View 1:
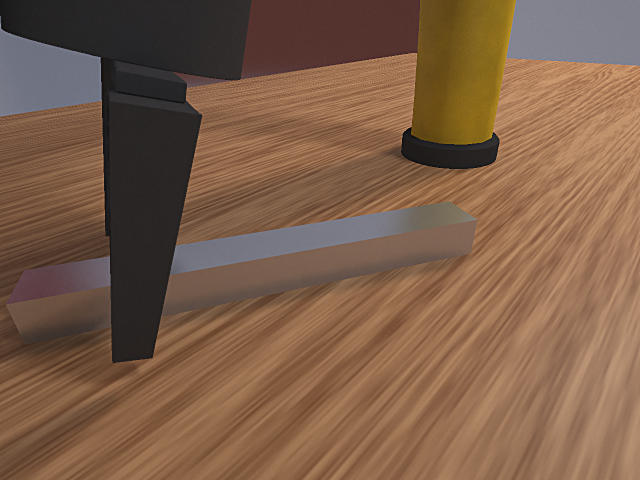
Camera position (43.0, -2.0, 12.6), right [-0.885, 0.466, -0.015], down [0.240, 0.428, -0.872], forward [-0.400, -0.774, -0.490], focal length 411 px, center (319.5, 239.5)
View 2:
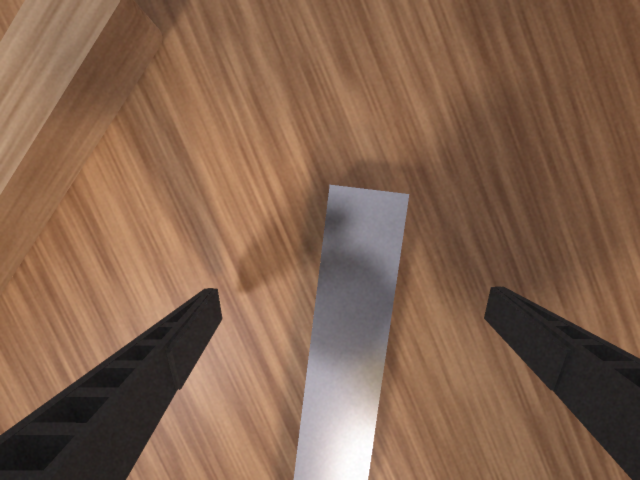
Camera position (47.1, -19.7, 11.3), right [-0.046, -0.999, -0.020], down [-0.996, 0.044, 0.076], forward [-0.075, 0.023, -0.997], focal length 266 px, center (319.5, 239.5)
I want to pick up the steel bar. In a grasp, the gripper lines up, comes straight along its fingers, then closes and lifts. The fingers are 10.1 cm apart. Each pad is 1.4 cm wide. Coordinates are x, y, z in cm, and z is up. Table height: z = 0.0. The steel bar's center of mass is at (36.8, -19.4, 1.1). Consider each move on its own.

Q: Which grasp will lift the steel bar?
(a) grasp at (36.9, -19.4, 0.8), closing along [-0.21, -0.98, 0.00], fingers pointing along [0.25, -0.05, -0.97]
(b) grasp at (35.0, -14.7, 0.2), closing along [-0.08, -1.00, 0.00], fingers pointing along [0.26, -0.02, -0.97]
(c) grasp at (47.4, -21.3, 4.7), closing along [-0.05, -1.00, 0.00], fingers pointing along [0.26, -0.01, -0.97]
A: (a)

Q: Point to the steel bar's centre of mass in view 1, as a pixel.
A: (273, 260)

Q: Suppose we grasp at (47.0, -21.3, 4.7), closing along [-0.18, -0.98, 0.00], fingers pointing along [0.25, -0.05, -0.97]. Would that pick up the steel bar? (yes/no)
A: no

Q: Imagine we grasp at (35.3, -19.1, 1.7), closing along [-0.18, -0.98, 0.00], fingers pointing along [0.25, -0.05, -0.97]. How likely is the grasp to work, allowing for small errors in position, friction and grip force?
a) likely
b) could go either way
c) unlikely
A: b

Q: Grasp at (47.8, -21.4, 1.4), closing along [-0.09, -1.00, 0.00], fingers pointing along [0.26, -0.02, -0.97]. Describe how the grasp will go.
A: It swings in the fingers, since they grip too far from its center of mass.

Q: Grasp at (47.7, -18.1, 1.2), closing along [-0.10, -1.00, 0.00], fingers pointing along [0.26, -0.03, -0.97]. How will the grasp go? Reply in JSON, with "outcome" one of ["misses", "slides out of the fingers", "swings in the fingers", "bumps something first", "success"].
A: {"outcome": "swings in the fingers"}
